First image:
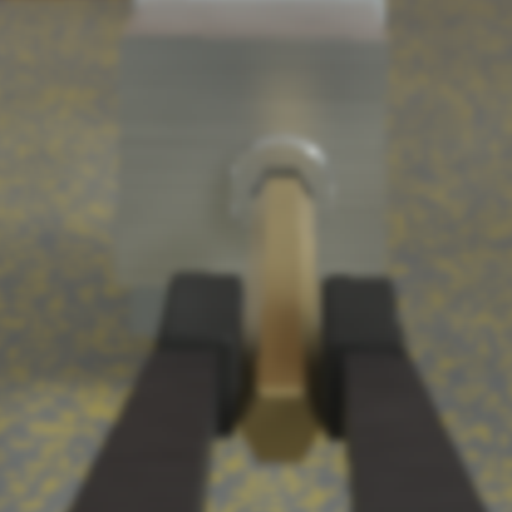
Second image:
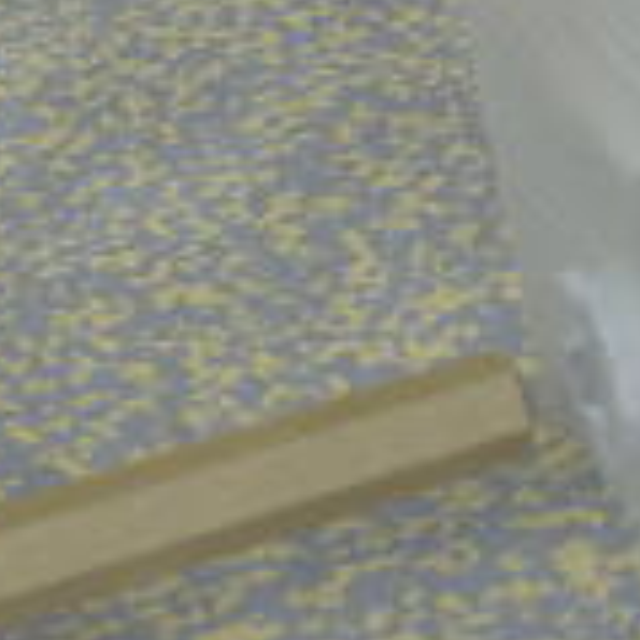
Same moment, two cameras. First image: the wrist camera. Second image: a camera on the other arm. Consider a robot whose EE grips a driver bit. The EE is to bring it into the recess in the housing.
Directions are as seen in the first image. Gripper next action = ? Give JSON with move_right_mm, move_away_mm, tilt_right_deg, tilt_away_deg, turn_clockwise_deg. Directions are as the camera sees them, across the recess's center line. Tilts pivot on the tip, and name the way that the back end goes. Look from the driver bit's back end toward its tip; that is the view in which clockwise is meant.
{"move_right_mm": -0.3, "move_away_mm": 0.0, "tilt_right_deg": 0, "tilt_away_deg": 0, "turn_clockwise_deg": 0}
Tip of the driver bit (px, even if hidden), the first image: (282, 203)
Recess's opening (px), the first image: (281, 193)
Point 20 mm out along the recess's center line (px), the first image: (280, 240)
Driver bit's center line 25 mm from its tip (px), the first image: (282, 268)
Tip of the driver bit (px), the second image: (520, 399)
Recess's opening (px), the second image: (585, 376)
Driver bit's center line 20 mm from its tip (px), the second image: (229, 493)
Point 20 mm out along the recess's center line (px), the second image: (298, 468)
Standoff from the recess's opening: 4.7 mm
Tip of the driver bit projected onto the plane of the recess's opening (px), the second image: (587, 378)
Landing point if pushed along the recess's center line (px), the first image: (283, 193)
